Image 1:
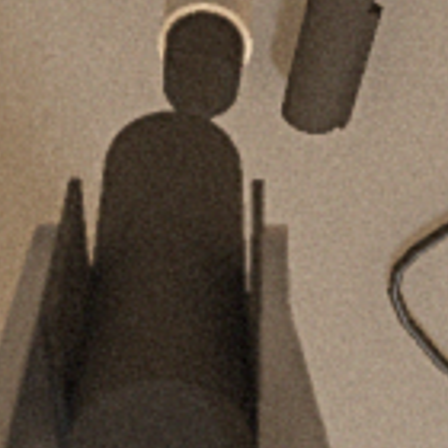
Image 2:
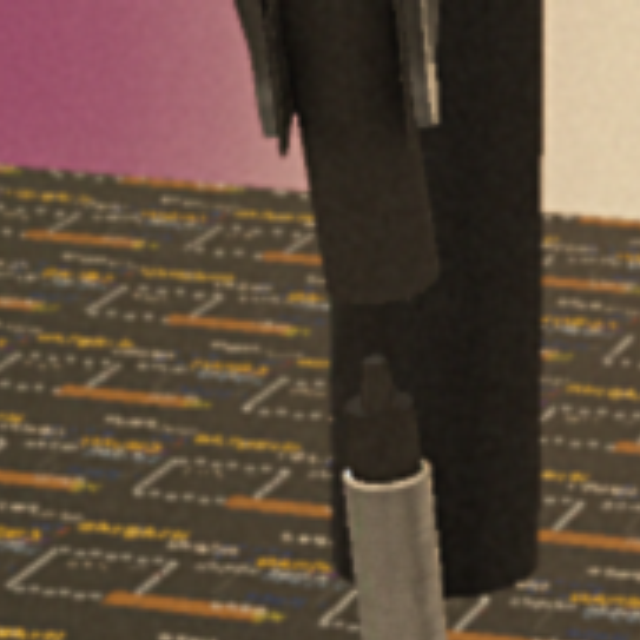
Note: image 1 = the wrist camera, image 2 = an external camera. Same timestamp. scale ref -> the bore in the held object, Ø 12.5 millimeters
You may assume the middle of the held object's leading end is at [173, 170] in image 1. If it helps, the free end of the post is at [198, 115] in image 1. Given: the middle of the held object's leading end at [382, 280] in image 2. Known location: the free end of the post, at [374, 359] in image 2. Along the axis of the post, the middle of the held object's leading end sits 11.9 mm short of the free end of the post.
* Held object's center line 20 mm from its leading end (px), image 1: [169, 265]
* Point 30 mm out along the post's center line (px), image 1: [185, 266]
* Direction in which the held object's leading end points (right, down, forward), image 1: [-0.05, -0.58, 0.82]
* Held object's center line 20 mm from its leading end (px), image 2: [361, 149]
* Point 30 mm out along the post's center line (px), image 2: [352, 159]
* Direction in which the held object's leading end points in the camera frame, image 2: [0.13, 0.81, 0.57]
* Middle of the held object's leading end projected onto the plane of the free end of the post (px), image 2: [391, 358]
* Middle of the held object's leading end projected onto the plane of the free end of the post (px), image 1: [179, 116]
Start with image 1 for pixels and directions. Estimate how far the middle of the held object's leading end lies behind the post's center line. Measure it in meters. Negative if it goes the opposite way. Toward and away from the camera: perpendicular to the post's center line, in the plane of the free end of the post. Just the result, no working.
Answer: 0.0004
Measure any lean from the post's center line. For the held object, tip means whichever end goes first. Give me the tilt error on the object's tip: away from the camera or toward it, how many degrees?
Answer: Away from the camera, 5°
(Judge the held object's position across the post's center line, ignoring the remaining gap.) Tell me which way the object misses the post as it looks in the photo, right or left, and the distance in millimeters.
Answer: Left, 2.4 millimeters
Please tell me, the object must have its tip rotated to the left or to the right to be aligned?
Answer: To the right.
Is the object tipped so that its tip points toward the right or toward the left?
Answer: Its tip points toward the left.
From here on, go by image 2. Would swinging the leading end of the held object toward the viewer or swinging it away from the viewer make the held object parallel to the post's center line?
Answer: Toward
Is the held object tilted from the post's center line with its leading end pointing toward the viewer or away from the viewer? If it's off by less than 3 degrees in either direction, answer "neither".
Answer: Away
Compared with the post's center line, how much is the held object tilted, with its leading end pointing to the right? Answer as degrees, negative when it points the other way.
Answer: 3
